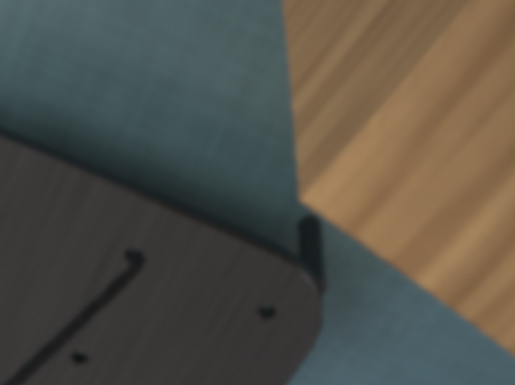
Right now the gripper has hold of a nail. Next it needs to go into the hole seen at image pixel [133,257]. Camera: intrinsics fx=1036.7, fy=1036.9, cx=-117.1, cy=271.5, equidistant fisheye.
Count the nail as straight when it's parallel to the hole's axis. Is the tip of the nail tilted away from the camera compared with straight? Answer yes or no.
no
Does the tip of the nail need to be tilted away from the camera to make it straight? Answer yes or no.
yes
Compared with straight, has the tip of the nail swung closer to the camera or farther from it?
closer
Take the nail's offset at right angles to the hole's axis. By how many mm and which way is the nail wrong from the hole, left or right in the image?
2 mm right
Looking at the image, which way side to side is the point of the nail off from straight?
Right
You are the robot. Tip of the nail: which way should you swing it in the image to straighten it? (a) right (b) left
b
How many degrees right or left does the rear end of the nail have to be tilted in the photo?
27° right.
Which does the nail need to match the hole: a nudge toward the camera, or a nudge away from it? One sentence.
It needs a nudge away from the camera.
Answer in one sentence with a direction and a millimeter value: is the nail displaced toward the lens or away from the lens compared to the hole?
It is displaced 21 mm toward the lens.
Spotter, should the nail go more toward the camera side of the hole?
No
